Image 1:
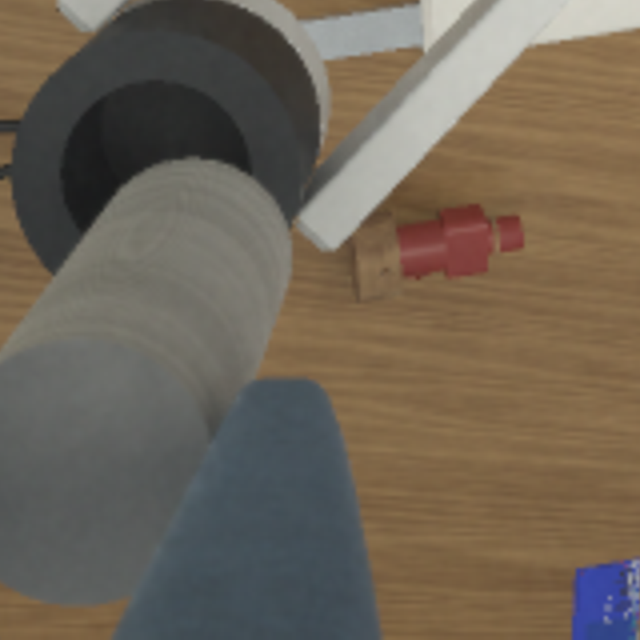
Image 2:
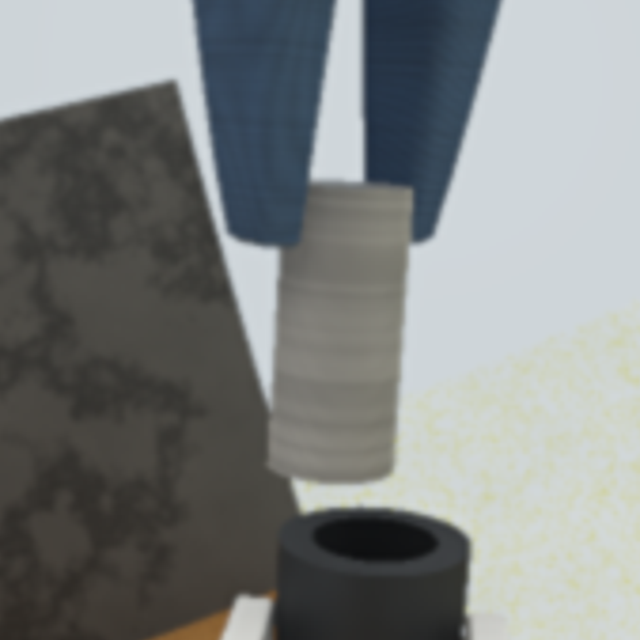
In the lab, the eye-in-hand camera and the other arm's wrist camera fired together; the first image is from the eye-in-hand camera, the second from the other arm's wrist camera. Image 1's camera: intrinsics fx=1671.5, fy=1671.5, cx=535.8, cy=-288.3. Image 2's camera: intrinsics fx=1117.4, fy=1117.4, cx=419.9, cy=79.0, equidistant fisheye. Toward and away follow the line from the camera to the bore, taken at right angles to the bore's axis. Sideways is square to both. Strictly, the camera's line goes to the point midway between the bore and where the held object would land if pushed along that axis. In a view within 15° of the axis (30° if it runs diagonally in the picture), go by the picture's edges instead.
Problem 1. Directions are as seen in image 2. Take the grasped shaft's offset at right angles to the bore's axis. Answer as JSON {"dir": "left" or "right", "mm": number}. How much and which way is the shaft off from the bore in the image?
{"dir": "left", "mm": 7.0}

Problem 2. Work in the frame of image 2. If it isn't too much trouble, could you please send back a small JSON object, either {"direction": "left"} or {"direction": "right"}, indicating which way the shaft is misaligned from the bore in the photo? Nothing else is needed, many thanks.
{"direction": "left"}

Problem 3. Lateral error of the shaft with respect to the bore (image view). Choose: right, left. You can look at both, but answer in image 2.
Left

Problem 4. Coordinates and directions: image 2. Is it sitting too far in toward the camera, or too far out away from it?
Too far in toward the camera

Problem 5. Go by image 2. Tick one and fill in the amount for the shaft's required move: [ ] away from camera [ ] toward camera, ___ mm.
Away from camera, 0.7 mm

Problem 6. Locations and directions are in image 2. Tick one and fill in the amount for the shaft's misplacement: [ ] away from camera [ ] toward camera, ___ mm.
Toward camera, 0.7 mm
